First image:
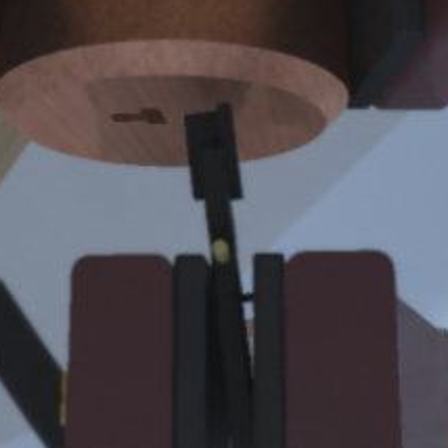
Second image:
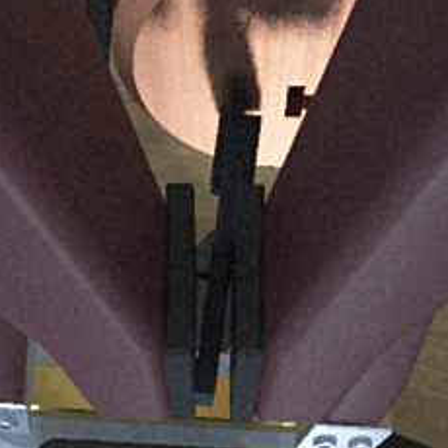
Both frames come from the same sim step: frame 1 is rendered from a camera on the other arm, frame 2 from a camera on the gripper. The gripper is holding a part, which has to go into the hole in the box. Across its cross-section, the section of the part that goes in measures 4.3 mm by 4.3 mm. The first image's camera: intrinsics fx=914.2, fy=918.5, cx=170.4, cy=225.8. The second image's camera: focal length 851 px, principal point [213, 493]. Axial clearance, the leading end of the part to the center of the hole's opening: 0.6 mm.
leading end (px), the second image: [241, 117]
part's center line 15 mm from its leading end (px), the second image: [222, 257]
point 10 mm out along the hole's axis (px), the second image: [311, 191]
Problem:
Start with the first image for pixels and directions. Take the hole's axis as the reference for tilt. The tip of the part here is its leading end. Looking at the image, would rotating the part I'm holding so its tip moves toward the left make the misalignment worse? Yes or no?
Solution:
Yes
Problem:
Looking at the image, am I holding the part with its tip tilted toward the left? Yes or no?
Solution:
Yes
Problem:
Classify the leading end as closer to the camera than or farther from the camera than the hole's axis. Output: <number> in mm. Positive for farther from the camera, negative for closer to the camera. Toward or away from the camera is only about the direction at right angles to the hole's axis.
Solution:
-2.6
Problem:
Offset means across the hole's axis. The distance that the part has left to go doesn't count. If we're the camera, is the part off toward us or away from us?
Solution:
toward us
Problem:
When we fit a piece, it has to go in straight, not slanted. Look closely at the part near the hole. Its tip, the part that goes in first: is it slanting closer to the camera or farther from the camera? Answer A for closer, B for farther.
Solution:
B
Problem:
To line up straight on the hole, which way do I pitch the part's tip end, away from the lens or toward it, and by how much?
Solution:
Toward the lens, 8°
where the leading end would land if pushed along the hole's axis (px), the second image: [241, 111]
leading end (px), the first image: [208, 115]
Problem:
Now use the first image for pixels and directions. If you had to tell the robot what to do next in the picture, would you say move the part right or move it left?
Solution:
I'd say move it left.
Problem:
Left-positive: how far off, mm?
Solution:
-6.6 mm
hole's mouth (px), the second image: [309, 102]
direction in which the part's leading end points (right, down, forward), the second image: [0.13, -0.99, 0.09]
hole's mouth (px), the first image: [137, 117]
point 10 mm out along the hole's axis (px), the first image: [135, 222]
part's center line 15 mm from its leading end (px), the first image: [227, 275]
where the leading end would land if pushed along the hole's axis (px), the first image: [208, 108]
